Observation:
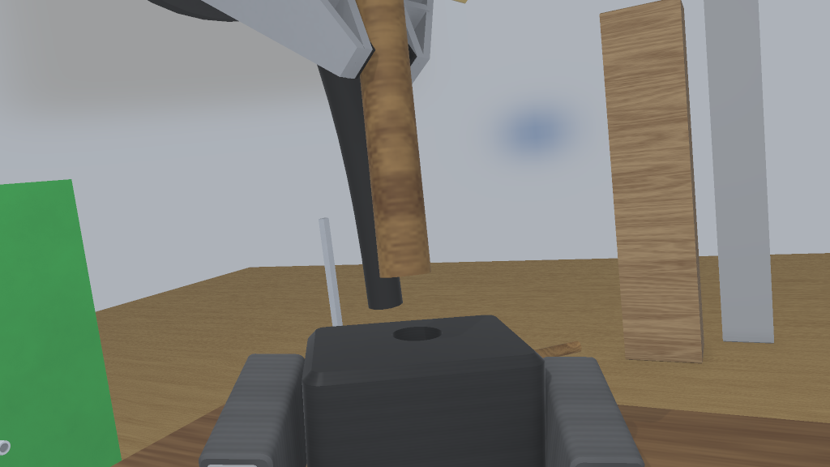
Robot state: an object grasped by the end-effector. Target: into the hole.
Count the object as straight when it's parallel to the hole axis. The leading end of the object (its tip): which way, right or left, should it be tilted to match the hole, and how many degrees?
Left, 4°

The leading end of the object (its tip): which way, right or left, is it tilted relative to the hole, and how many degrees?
Right, 4°

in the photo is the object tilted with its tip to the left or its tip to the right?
right

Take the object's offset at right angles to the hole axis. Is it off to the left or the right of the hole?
left

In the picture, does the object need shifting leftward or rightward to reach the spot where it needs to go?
It needs shifting rightward.

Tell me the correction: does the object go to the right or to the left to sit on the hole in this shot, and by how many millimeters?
To the right, 1.6 millimeters

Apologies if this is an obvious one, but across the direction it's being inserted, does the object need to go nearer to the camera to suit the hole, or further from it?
further

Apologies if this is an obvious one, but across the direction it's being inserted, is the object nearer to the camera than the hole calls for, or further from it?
nearer

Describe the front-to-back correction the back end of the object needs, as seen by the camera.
Leaning toward the camera

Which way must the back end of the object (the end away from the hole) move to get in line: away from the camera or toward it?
Toward it
